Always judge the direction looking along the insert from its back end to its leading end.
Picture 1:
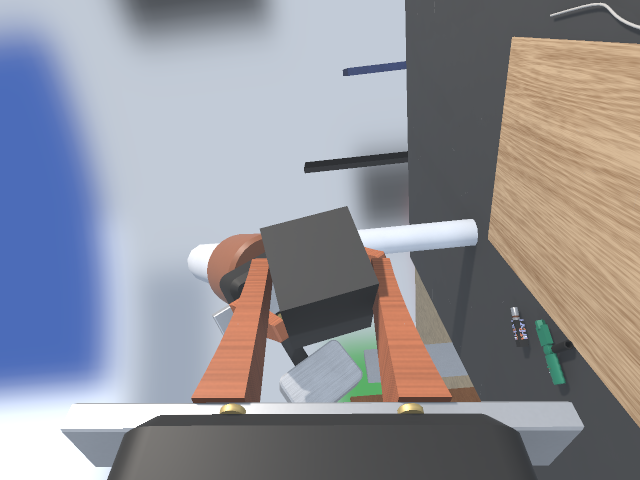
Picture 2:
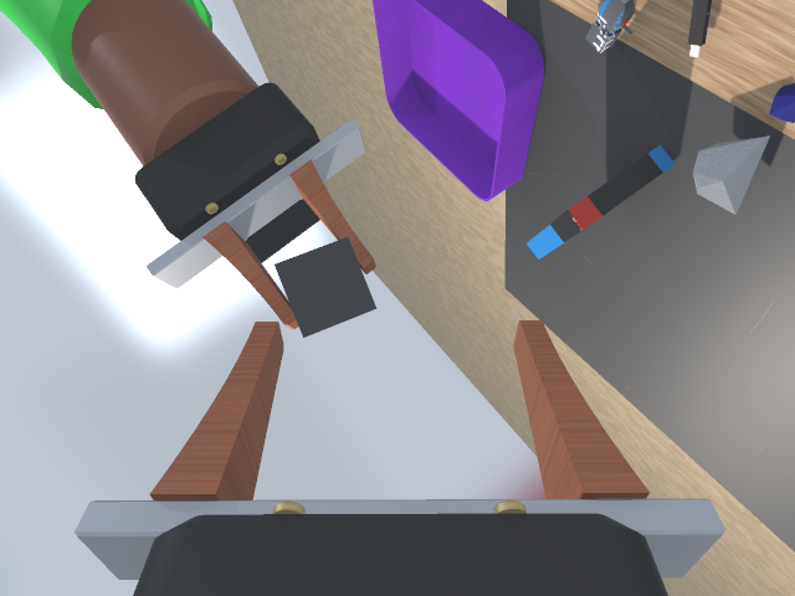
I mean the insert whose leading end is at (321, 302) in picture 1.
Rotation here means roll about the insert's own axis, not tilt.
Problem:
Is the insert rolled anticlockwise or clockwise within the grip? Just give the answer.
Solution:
Anticlockwise
